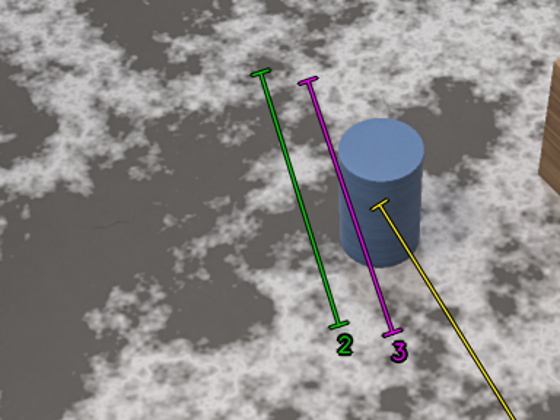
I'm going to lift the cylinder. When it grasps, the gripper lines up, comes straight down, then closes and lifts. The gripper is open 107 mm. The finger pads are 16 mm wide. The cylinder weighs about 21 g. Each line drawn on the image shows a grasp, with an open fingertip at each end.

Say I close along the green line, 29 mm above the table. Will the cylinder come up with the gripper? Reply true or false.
false
